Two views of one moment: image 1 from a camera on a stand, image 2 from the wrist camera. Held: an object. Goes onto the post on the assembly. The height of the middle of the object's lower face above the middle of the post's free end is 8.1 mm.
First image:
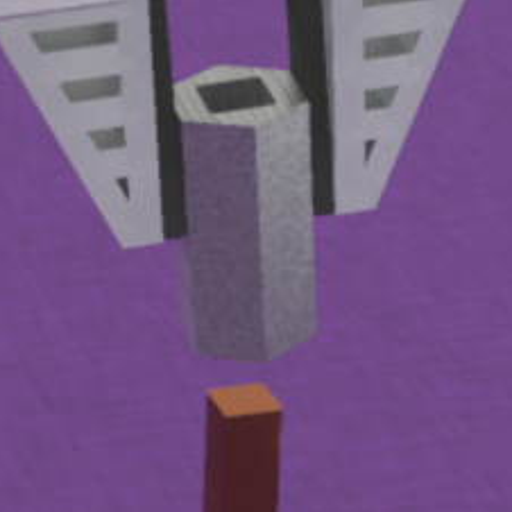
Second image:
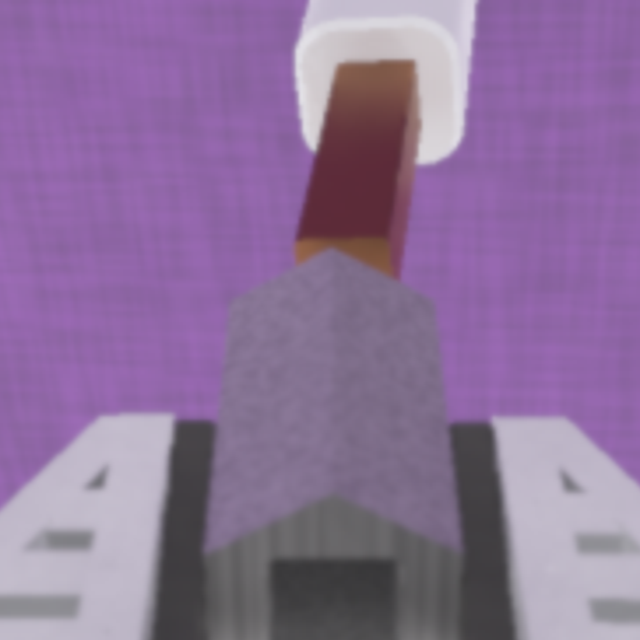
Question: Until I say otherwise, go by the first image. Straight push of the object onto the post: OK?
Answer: Not yet. Tilt the object's back end 4.6 deg right and 6.8 deg to the far side, pivoting on its leading end. Turn it 5.3 deg counterclockwise, as seen from its back end. Then push it straight on.
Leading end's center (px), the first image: (247, 328)
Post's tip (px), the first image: (244, 399)
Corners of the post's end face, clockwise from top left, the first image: (205, 390), (262, 382), (284, 409), (225, 416)
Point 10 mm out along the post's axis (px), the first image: (248, 311)
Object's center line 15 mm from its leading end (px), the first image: (241, 199)
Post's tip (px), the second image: (344, 280)
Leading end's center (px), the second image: (332, 349)
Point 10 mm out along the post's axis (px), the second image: (328, 366)
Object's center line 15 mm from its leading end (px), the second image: (332, 482)
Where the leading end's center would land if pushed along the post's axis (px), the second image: (345, 279)
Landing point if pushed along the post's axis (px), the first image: (244, 399)

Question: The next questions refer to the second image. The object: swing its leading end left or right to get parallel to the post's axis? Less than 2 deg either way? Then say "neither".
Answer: Right

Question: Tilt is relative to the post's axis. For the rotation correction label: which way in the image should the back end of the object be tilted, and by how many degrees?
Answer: Left, 5.3°
